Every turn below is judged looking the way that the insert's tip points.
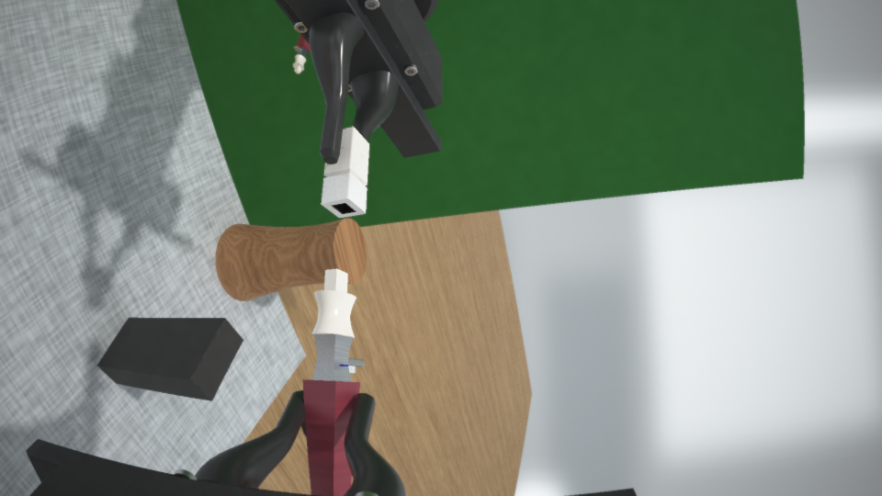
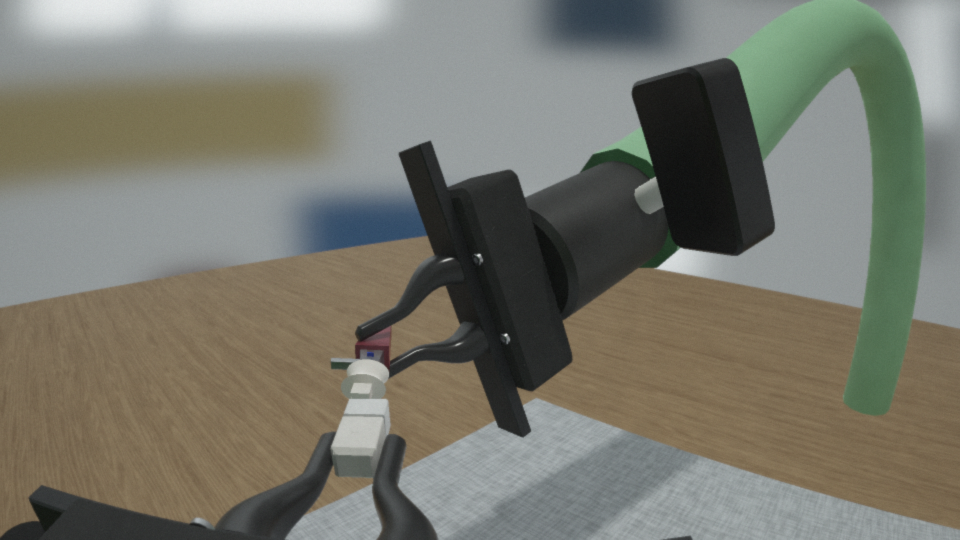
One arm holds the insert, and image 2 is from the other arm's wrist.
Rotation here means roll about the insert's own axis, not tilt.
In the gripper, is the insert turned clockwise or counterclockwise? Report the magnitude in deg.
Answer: Counterclockwise, 21°

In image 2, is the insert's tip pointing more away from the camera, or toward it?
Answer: Toward
